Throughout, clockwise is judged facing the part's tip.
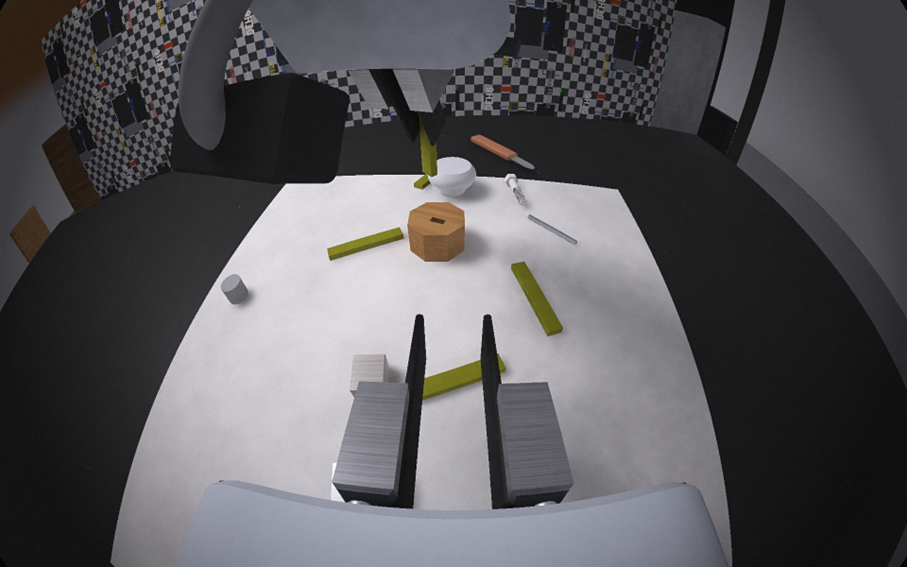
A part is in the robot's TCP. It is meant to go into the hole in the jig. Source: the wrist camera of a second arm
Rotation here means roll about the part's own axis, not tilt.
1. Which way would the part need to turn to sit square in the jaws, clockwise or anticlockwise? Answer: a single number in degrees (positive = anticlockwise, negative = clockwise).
-29
